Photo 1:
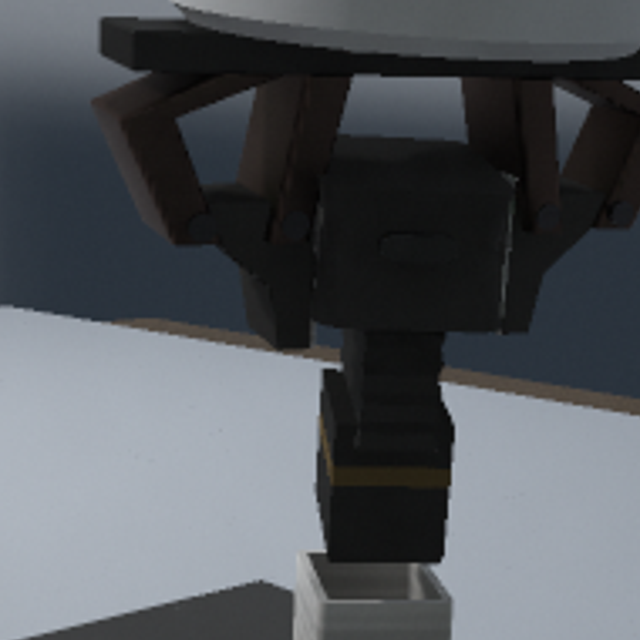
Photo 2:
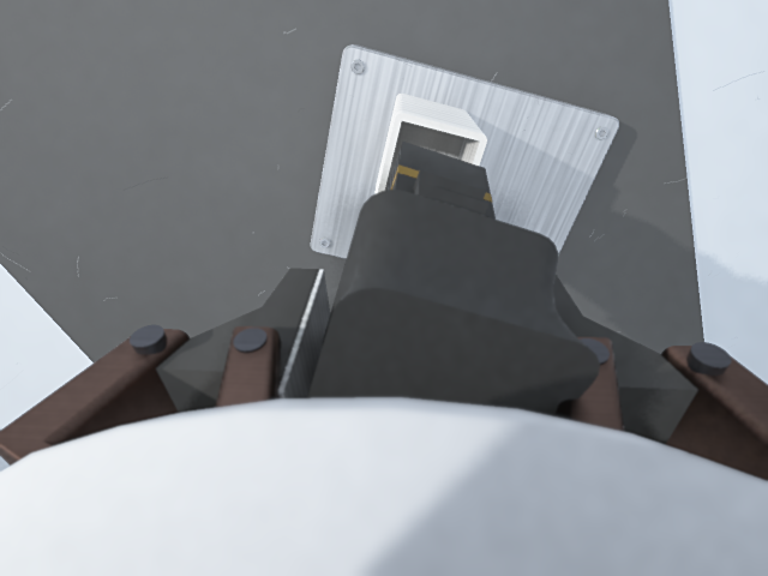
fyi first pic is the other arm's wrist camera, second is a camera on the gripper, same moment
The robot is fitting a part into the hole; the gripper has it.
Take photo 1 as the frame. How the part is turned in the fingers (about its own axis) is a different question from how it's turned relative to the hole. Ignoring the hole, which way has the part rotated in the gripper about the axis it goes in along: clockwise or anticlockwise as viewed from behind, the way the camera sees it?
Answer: clockwise

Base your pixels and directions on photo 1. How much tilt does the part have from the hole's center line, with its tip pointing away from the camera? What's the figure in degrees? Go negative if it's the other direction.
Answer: 9

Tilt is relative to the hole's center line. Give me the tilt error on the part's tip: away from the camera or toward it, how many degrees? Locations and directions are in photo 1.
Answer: Away from the camera, 9°

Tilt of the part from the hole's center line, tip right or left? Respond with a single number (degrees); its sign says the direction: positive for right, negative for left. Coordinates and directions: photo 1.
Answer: -1

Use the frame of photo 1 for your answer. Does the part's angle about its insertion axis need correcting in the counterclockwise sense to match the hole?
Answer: Yes.

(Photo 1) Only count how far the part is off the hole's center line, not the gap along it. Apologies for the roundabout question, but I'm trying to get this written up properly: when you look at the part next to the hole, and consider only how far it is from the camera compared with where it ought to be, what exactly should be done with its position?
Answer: Move it farther from the camera

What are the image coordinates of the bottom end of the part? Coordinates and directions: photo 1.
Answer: (376, 530)

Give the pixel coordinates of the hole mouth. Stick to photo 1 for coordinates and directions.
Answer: (372, 574)

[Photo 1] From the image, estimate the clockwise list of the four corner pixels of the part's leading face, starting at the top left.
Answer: (317, 499), (417, 500), (439, 563), (329, 563)

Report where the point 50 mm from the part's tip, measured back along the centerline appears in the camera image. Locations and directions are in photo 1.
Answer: (394, 265)

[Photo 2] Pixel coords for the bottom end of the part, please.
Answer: (424, 204)

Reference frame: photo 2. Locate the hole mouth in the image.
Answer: (425, 186)

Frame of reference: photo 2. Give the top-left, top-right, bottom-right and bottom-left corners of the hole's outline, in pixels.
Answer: (401, 120), (480, 141), (446, 243), (375, 226)

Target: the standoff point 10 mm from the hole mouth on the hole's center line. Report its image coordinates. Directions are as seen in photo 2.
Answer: (427, 198)

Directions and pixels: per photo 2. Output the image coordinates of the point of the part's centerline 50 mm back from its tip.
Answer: (417, 346)

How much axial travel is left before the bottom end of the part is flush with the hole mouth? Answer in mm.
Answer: 9.3 mm

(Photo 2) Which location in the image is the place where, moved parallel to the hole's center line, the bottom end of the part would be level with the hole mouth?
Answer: (422, 193)

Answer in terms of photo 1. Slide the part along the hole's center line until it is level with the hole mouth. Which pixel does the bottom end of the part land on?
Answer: (373, 578)

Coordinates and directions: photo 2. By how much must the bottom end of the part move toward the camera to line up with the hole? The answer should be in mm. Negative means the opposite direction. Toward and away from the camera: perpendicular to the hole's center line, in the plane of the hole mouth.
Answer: 1.9

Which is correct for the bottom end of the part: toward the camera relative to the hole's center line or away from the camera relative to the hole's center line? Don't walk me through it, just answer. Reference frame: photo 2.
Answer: away
